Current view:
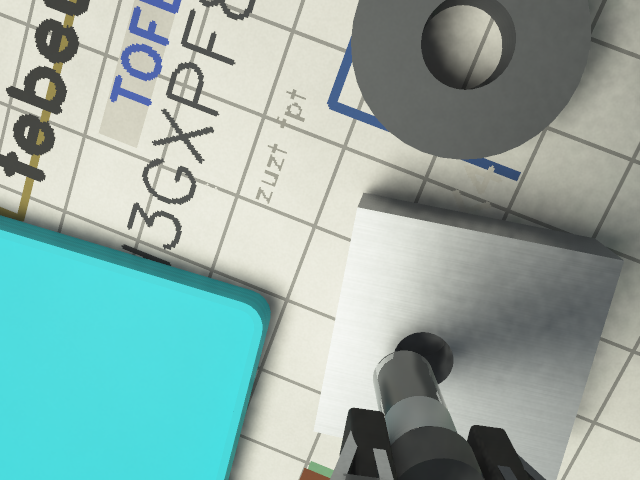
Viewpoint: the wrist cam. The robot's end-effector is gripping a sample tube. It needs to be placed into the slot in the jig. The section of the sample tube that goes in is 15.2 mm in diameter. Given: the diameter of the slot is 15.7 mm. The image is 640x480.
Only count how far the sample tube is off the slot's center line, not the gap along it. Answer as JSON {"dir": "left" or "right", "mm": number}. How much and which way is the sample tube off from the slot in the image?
{"dir": "left", "mm": 5}

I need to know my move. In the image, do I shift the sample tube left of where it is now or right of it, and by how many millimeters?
Right of it, 5 mm

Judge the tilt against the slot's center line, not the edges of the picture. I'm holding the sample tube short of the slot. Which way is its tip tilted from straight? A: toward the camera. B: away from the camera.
A

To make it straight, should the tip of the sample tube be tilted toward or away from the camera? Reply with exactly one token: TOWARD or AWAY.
AWAY

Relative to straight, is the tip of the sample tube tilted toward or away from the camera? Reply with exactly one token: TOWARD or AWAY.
TOWARD

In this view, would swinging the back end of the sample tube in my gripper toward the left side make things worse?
No

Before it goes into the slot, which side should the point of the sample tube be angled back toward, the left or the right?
It should be angled back toward the right.

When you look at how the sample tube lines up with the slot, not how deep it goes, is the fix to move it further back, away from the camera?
No

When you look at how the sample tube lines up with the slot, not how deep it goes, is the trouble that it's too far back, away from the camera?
Yes
